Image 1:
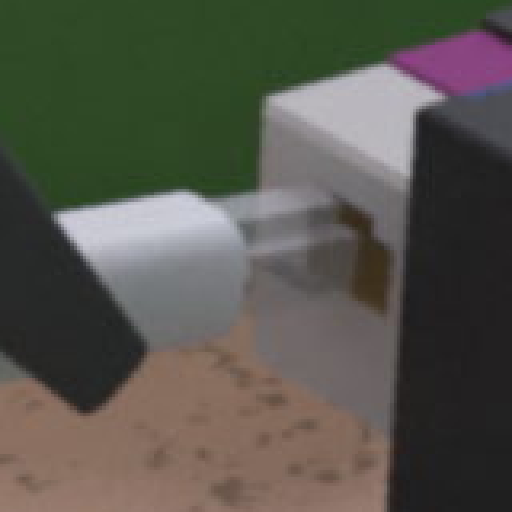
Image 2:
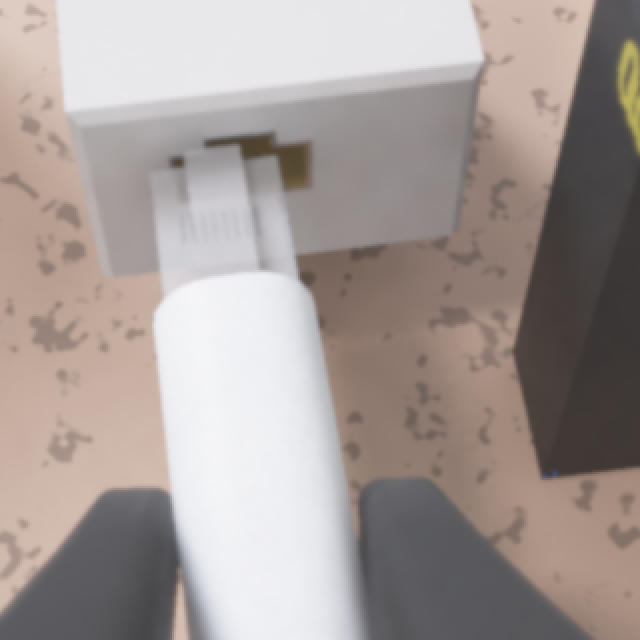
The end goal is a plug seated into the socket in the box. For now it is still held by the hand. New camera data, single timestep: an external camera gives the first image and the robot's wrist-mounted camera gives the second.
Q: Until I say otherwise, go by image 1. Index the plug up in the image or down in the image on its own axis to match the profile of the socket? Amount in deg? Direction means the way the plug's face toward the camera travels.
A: 0°
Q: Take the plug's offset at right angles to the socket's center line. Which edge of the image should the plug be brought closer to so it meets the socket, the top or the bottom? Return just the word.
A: bottom
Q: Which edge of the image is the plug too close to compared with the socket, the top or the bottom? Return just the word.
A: top
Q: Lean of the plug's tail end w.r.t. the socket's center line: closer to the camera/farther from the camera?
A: closer
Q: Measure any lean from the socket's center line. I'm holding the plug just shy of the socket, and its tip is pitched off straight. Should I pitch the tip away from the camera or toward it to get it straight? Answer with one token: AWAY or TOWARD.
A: TOWARD
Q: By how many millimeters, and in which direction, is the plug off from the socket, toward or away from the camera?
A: 2 mm away from the camera
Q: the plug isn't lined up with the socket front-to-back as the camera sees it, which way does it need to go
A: forward, toward the camera
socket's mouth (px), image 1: (349, 261)
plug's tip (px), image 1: (318, 244)
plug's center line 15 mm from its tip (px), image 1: (202, 266)
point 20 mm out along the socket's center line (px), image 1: (191, 310)
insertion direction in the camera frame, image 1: [0.70, -0.30, 0.65]
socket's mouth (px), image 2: (242, 173)
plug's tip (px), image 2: (215, 184)
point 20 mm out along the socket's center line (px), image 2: (270, 363)
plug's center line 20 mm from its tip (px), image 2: (241, 366)
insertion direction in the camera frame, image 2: [-0.13, -0.85, 0.51]
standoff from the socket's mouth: 2 mm
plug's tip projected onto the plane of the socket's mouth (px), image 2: (213, 169)
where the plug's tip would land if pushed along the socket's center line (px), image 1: (332, 240)
